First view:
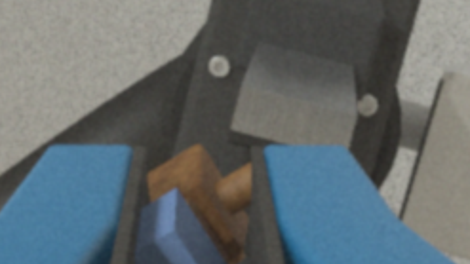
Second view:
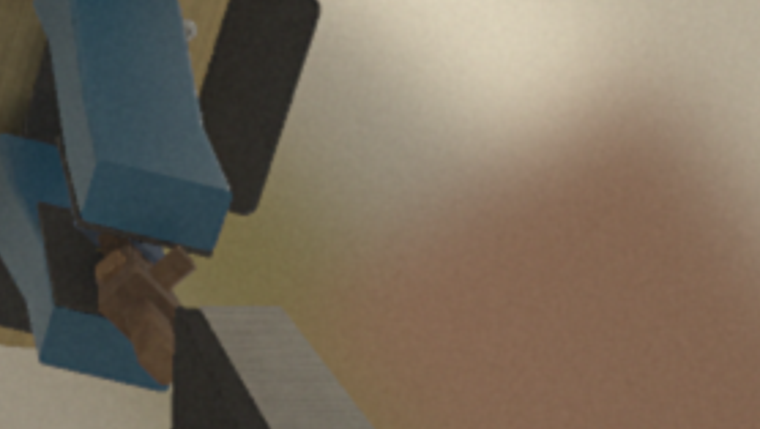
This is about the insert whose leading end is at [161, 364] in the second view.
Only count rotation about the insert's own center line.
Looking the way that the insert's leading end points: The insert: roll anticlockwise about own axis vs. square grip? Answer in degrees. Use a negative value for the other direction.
31.6
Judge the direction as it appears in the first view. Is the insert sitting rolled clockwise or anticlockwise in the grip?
anticlockwise
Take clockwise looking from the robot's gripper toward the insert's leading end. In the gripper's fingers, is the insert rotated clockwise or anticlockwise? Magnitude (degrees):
anticlockwise, 31.6°
